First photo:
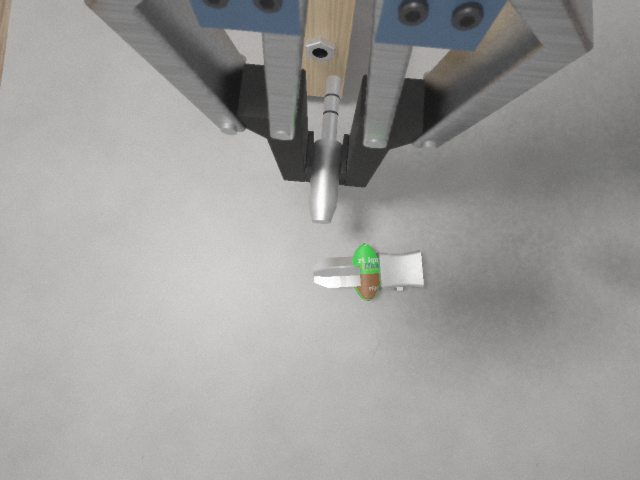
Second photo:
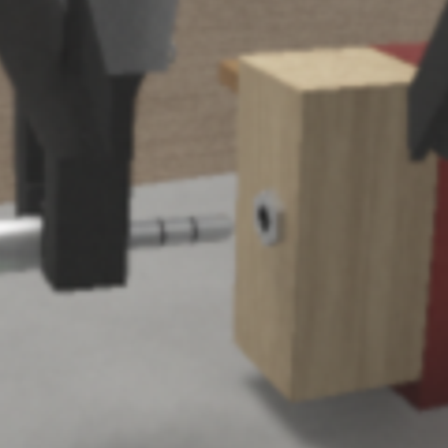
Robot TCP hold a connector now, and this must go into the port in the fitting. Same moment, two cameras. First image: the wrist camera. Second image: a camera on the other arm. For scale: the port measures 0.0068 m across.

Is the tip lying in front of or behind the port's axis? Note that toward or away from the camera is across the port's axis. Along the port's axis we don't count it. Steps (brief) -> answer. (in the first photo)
The first photo: tip at (334, 77), port at (319, 53)
The second photo: tip at (229, 226), port at (264, 218)
Let g be the gap along the axis, d the offset away from the first photo's camera, and s the offset to the right in the first photo
s ≈ 7.0 mm
In the first photo it looks 8.6 mm out along the axis: 0.84 g + 0.55 d - 0.01 s = 8.6
In the second photo it looks 0.9 mm across the axis (down is positive): 0.92 d + 0.39 s = 0.9
Solving: g = 11.6 mm, d = -2.0 mm
=> in front
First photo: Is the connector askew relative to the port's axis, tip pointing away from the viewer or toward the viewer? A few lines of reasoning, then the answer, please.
Tip at (334, 77)
50 mm back along its center line: (323, 191)
If it were straight, that would be at (322, 192)
The difference has a component of 1.1 px toward the viewer
At about 0.61 px/mm, that's 1.1 / 0.61 = 1.8 mm
Its tail end leans asin(1.8 / 50) = 2° that way, so its tip points away from the viewer
=> away
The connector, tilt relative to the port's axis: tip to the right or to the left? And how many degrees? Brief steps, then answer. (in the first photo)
Tip at (334, 77)
50 mm back along its center line: (323, 191)
If it were straight, that would be at (322, 192)
The difference has a component of 0.9 px to the right
At about 2.47 px/mm, that's 0.9 / 2.47 = 0.4 mm
Its tail end leans asin(0.4 / 50) = 0° that way
=> 0°
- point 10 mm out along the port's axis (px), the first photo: (317, 74)
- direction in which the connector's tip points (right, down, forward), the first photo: [0.09, -0.98, 0.15]
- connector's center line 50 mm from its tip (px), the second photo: (11, 245)
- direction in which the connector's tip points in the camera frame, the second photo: [0.93, -0.08, 0.37]
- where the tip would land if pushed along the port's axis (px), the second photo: (276, 221)
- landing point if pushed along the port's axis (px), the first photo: (336, 52)
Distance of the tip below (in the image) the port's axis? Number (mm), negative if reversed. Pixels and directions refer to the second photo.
0.9
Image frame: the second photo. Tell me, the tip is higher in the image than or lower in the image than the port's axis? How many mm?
lower, 0.9 mm
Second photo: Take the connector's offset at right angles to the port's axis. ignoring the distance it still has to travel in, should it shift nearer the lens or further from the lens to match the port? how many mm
further from the lens, 7.2 mm
